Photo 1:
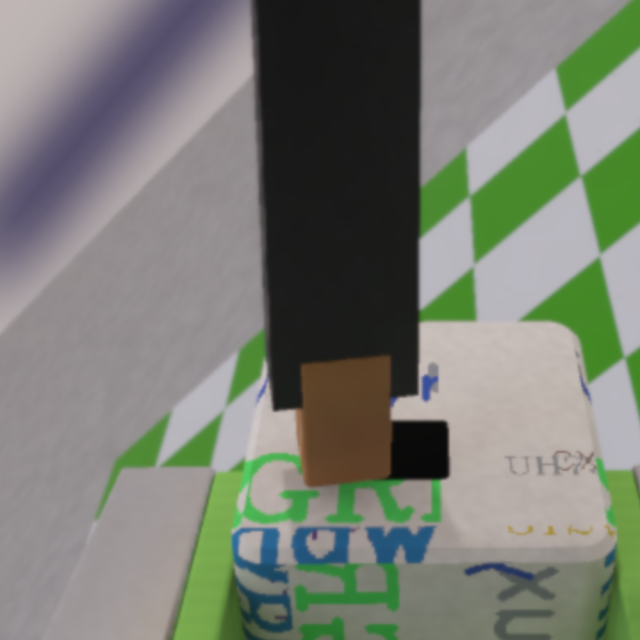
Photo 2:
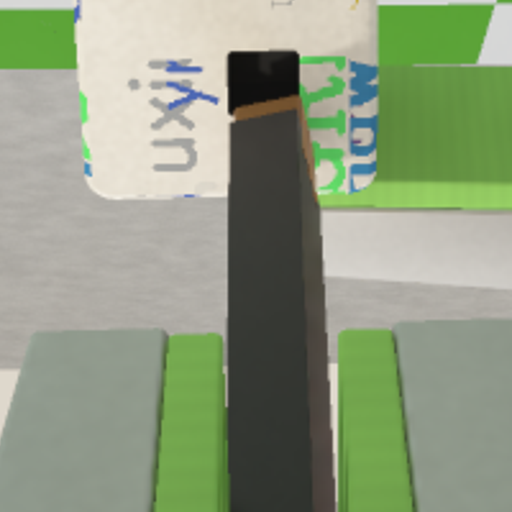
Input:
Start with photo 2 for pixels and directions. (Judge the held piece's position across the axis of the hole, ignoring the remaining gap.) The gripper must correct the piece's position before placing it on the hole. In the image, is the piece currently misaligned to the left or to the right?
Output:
To the right
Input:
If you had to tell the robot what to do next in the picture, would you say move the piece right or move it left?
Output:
I'd say move it left.
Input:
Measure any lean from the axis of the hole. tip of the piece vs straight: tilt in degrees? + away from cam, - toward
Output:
+2°
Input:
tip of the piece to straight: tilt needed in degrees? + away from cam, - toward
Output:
-2°
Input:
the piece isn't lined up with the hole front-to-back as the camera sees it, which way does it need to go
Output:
forward, toward the camera
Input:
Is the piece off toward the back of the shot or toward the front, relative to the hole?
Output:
Toward the back
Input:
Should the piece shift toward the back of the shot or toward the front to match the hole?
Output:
Toward the front
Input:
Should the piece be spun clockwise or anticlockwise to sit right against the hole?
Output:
clockwise
